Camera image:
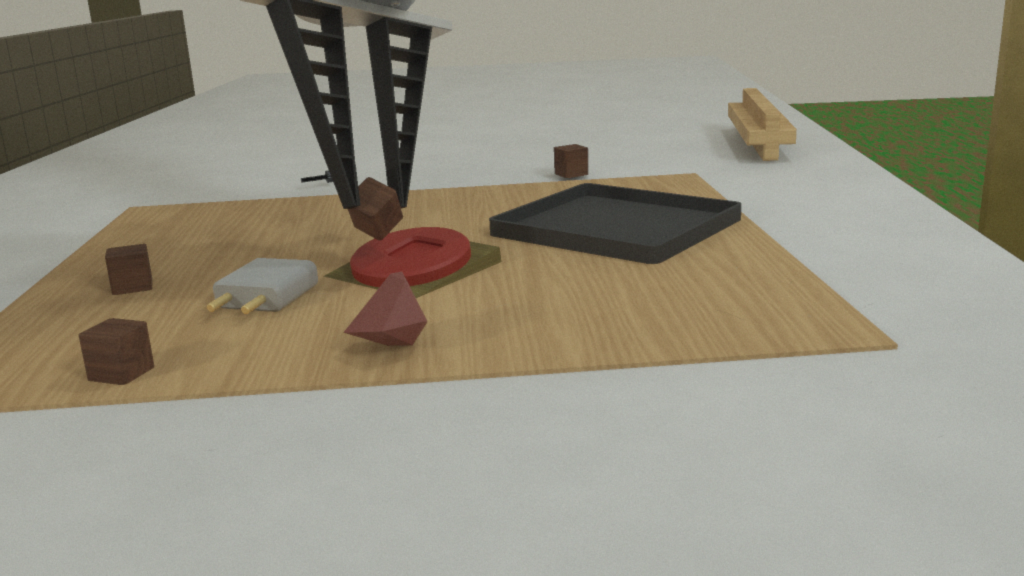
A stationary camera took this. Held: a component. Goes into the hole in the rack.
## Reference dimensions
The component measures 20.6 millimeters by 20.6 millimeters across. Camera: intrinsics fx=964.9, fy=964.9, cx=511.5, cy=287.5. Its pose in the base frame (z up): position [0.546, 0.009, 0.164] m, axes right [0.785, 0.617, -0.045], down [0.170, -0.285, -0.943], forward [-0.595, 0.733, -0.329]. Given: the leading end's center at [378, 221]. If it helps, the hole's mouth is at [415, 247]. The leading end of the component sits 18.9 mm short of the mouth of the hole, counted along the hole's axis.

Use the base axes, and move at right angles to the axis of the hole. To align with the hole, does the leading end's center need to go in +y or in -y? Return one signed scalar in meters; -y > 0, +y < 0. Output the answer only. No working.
-0.0120
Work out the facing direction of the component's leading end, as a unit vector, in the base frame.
[-0.32, 0.50, -0.81]
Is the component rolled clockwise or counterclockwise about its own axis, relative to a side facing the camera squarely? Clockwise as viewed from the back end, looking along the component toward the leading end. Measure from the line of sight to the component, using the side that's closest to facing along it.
Counterclockwise
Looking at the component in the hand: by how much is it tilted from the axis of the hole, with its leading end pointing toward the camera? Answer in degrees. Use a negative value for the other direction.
-30
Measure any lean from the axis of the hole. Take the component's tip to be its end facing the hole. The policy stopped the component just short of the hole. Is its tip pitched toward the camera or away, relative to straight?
Its tip is pitched away from the camera.
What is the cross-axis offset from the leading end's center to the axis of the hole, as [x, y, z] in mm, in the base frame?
[11.6, 12.0, 1.6]
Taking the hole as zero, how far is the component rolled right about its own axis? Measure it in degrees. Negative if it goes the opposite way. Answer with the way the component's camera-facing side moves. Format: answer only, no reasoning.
-2
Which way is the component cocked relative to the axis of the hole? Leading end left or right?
Right
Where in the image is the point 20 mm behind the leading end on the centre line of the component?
[370, 197]
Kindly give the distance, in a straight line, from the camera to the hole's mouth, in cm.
53.5 cm
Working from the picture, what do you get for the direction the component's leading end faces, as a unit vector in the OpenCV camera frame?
[0.10, 0.56, 0.82]
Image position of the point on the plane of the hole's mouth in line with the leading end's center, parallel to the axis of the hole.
[384, 252]
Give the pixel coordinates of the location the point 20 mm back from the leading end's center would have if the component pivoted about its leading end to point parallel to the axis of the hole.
[371, 186]
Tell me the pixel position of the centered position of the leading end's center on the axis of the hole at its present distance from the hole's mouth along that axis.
[409, 215]
